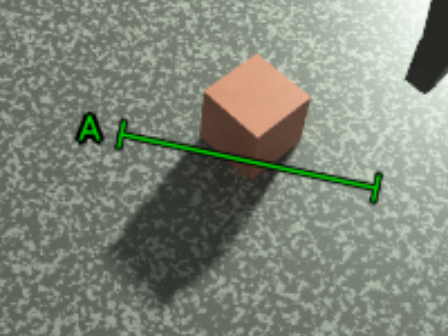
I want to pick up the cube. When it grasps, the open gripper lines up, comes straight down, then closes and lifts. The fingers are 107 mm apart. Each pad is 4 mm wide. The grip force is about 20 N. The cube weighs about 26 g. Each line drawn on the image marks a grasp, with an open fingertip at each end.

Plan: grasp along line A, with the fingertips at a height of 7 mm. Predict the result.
A finger catches its edge, and pushes it aside.
